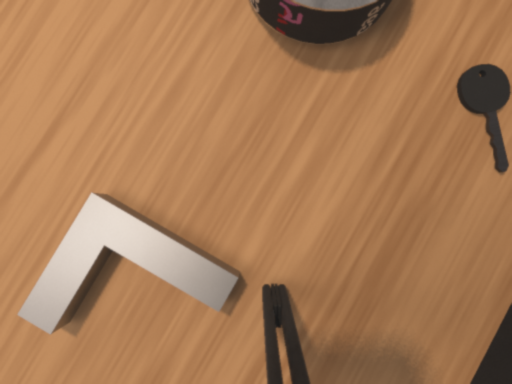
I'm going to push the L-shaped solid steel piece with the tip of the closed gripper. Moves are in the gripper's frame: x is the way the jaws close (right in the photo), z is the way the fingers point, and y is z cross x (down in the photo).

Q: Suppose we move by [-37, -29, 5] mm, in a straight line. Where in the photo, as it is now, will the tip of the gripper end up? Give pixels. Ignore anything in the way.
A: [202, 234]

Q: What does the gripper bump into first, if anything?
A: The L-shaped solid steel piece

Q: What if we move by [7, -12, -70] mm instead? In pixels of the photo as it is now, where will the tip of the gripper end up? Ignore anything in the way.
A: [321, 376]

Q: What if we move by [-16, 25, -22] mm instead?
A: [242, 370]
